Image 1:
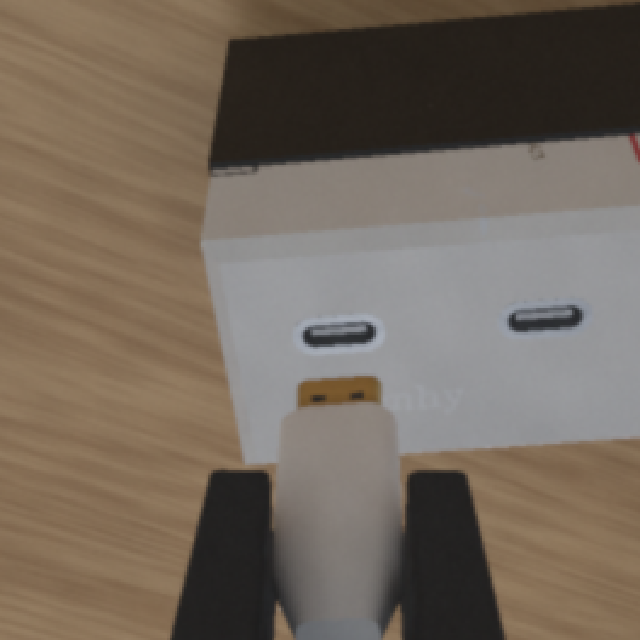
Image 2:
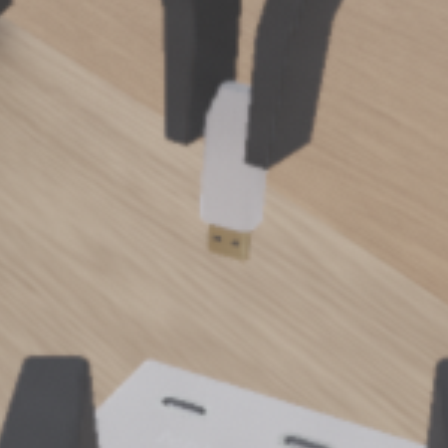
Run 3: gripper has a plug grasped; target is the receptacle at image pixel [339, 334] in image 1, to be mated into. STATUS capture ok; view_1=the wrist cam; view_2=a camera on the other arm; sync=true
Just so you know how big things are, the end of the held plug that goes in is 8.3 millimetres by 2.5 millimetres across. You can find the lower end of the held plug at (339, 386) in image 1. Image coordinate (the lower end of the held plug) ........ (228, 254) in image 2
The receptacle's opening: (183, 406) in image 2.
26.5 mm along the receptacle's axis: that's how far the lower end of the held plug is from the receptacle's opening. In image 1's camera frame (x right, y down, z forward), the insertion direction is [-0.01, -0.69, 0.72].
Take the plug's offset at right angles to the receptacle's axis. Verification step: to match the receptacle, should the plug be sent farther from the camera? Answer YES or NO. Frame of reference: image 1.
YES
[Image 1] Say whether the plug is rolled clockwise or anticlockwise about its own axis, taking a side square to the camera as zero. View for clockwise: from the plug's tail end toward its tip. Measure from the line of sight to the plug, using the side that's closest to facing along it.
anticlockwise
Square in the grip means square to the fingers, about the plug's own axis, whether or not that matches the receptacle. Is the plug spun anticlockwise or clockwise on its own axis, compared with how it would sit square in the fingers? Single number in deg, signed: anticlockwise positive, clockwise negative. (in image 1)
5.7
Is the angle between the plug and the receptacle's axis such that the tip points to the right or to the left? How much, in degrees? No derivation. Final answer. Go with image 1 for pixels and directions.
0.0 degrees
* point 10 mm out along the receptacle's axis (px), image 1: (338, 385)
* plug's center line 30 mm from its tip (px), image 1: (338, 614)
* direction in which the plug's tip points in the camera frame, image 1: [-0.01, -0.69, 0.72]
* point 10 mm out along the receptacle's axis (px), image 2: (186, 360)
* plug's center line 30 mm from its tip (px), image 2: (239, 101)
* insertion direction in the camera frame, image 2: [-0.08, 0.82, 0.56]
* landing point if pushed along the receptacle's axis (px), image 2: (219, 376)
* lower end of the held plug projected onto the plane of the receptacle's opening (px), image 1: (340, 243)
